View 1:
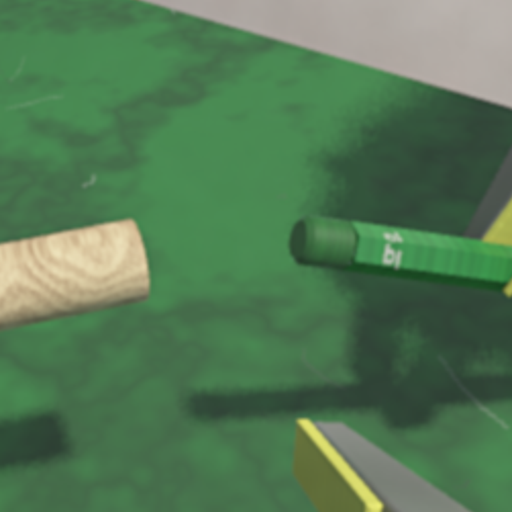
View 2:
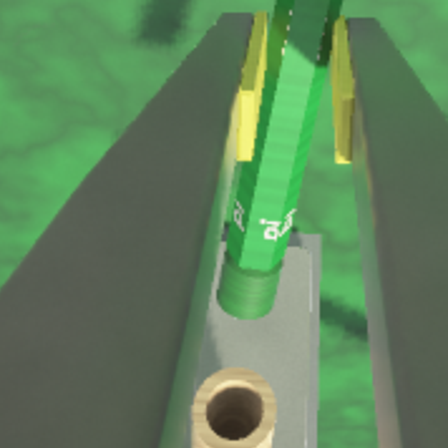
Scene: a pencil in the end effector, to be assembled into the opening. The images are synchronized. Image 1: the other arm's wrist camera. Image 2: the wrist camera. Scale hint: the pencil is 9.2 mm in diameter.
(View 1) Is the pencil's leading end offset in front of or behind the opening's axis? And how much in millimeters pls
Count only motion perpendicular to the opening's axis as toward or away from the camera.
behind, 2 mm
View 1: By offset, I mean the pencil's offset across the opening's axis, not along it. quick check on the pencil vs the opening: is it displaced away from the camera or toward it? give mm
away from the camera, 2 mm
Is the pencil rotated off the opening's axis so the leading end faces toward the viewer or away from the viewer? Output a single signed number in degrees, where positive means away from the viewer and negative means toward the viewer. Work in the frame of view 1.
-8
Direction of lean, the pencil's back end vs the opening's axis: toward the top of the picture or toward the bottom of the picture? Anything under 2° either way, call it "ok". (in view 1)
down
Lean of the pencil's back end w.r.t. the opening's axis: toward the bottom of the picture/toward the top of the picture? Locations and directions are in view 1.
down
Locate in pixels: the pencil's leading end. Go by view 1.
[298, 239]
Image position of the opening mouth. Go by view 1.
[138, 260]
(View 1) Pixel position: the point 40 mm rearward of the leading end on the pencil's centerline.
[486, 266]
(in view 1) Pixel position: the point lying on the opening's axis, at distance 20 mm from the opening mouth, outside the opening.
[247, 238]
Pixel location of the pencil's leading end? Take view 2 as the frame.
[244, 302]
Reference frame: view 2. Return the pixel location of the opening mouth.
[234, 409]
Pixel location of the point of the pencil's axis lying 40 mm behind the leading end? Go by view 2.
[292, 78]
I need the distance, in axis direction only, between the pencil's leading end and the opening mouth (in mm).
30 mm
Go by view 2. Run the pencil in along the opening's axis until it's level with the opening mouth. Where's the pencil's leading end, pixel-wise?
[234, 393]
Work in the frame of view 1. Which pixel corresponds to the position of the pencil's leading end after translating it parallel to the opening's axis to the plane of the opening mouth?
[138, 271]
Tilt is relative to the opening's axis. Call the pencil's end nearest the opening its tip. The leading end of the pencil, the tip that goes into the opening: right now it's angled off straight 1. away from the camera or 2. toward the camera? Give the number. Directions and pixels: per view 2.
2
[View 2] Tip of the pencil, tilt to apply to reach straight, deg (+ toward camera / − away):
-19°
